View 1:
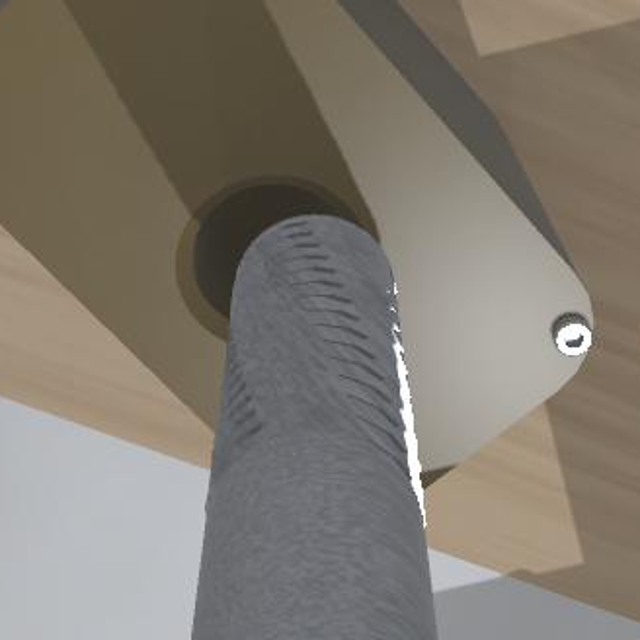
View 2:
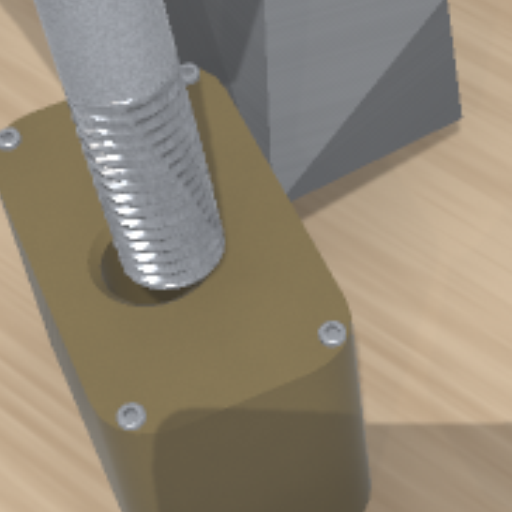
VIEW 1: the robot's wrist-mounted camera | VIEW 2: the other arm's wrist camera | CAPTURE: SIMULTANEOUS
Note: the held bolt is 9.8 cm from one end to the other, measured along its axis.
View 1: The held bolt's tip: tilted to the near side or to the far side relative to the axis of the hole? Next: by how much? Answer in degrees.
far side, 1 deg
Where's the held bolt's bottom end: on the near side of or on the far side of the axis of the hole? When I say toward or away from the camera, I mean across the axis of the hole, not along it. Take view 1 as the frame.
far side
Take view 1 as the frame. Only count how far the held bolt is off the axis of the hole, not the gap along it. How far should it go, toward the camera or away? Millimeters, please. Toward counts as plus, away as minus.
+1.2 mm
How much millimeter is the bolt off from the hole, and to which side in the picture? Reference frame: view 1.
4.9 mm to the right
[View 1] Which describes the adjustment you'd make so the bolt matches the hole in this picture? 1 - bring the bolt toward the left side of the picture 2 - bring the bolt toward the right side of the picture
1
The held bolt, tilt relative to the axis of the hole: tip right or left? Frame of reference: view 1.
right
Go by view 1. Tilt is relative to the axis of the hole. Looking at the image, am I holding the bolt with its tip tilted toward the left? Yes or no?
No
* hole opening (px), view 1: (273, 265)
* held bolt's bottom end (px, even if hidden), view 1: (314, 284)
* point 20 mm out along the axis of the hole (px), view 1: (277, 346)
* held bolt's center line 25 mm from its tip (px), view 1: (314, 392)
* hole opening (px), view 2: (152, 254)
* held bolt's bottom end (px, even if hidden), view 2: (173, 250)
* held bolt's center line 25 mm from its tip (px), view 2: (146, 158)
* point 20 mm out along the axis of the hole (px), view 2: (135, 184)
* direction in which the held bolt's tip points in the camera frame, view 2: [0.09, 0.67, 0.74]
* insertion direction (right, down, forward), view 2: [0.05, 0.65, 0.76]
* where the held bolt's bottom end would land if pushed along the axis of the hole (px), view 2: (176, 262)
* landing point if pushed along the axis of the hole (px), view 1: (313, 271)
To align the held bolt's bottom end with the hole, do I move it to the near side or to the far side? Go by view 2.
far side
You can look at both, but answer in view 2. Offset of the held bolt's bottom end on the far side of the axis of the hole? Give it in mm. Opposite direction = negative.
-3.3
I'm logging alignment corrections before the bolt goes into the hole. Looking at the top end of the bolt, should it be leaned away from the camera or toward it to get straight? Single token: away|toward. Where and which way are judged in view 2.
toward
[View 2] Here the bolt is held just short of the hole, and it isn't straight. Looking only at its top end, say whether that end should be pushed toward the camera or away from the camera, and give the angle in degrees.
Toward the camera, 2°
